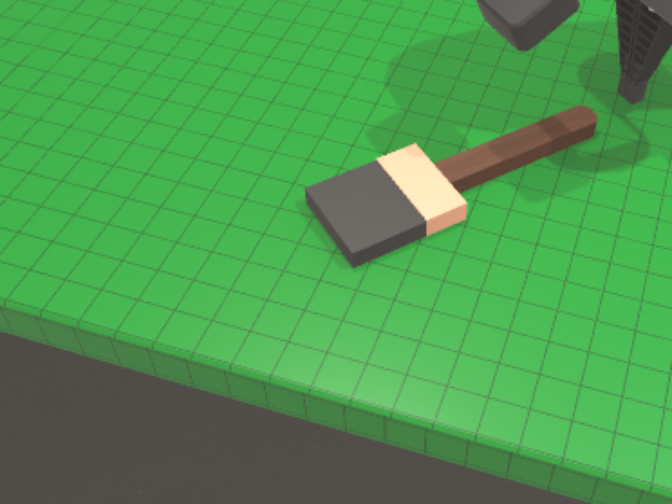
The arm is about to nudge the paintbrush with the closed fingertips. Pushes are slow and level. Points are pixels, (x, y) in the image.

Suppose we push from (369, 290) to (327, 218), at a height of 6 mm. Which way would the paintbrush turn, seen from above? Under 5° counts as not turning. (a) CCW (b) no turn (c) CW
c

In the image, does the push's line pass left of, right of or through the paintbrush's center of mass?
Left of it

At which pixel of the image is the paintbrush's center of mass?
(437, 182)

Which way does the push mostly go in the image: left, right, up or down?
up
